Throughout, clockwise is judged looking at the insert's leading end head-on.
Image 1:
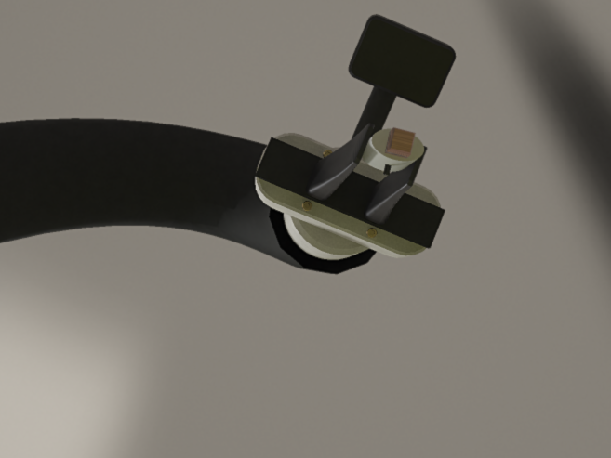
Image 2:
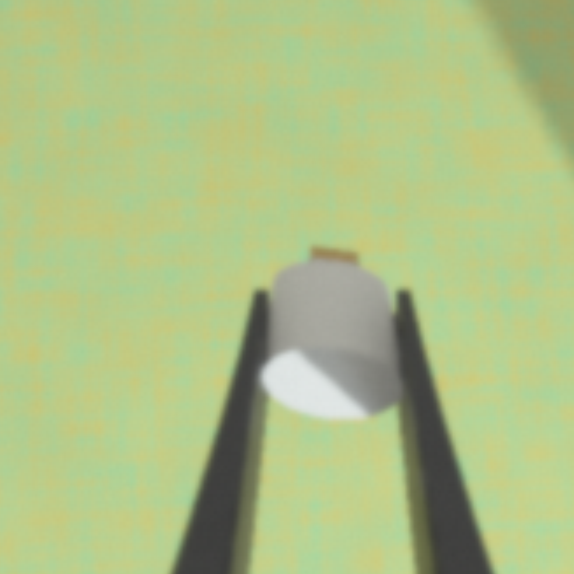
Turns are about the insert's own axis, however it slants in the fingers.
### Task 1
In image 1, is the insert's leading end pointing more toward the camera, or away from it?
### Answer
Toward

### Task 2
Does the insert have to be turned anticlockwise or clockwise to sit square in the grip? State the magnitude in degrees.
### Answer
9° clockwise
